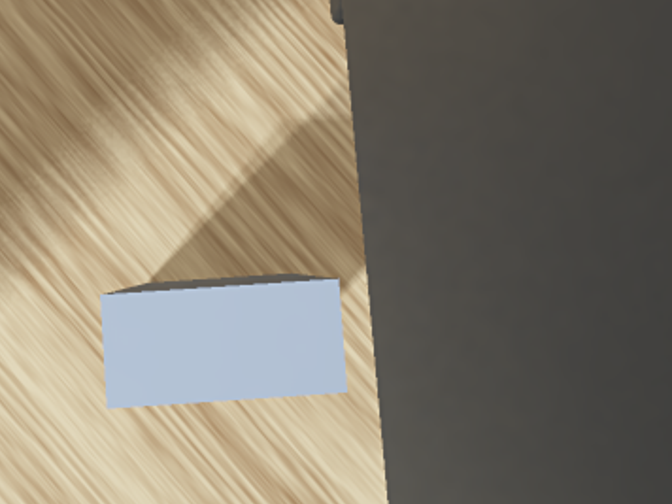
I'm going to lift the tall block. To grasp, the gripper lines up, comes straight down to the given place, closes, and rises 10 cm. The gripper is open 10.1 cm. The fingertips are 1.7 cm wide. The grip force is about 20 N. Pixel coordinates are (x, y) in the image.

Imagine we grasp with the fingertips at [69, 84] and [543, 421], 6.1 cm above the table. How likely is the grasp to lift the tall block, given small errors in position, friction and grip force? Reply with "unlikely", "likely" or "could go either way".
unlikely
